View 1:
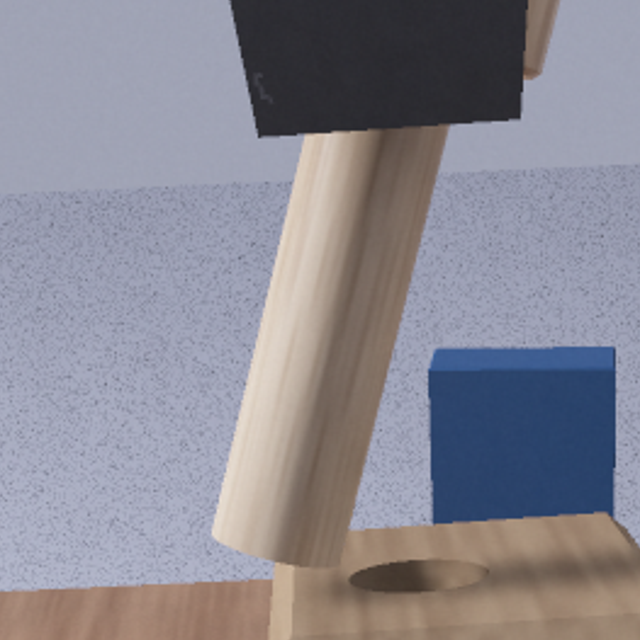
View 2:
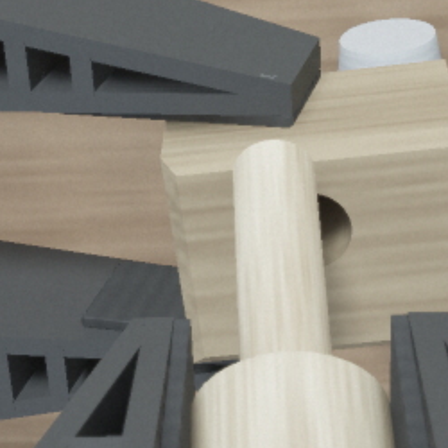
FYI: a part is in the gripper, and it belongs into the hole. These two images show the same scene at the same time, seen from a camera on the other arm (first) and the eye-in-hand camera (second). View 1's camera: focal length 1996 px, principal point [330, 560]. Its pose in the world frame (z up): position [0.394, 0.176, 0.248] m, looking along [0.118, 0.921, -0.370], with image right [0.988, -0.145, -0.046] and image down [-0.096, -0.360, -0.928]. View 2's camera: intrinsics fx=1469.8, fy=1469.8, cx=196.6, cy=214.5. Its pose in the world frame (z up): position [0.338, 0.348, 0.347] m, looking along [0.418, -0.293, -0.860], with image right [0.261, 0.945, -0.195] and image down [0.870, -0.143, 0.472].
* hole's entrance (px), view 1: [418, 575]
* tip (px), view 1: [276, 547]
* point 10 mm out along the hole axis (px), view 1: [410, 441]
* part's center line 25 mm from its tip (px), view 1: [360, 202]
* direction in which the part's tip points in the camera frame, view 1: [-0.24, 0.95, 0.21]
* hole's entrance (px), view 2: [309, 231]
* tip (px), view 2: [273, 170]
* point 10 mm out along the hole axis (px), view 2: [311, 271]
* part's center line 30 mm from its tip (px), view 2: [286, 369]
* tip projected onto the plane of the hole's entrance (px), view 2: [273, 158]
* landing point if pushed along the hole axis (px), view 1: [279, 595]
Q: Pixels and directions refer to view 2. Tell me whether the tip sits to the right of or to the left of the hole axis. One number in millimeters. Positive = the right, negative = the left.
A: -4.0
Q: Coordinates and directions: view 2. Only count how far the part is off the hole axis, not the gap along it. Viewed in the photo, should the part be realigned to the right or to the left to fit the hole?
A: Right
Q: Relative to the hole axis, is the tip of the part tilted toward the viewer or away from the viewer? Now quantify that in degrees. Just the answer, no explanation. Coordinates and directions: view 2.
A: toward, 17°
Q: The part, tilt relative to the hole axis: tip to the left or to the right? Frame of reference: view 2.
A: left
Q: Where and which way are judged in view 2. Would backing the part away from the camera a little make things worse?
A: No
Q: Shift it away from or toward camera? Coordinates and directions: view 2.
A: Away
